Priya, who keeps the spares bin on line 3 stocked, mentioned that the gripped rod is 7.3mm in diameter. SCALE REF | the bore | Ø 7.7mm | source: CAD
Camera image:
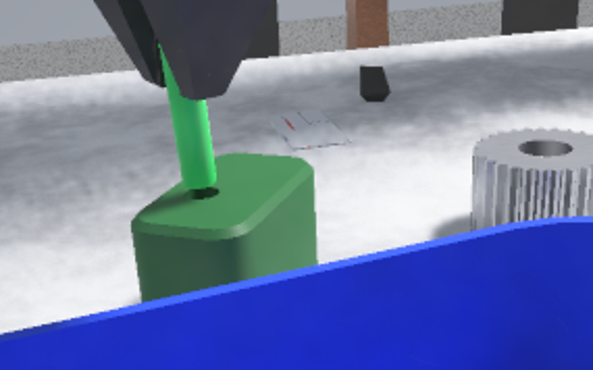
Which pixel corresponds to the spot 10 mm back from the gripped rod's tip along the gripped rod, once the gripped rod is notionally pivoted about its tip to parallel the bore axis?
(194, 134)
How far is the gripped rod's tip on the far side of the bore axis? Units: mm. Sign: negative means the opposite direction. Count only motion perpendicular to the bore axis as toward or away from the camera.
-0.8
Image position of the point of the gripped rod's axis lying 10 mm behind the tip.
(192, 137)
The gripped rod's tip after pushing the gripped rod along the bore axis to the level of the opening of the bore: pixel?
(200, 194)
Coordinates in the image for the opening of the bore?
(201, 193)
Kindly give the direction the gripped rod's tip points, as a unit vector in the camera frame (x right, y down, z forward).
[0.09, 0.82, 0.57]
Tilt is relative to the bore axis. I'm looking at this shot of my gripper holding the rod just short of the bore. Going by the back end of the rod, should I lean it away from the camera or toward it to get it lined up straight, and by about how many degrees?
Away from the camera, 9°
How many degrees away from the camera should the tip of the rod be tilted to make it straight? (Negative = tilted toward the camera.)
-9°
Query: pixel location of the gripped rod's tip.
(199, 180)
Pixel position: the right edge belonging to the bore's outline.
(219, 191)
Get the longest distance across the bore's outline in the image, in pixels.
35
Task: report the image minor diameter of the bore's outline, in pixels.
12
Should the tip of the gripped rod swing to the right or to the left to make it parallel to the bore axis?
Left
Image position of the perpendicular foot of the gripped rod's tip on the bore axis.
(200, 179)
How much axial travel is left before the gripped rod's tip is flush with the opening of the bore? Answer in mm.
3.2 mm
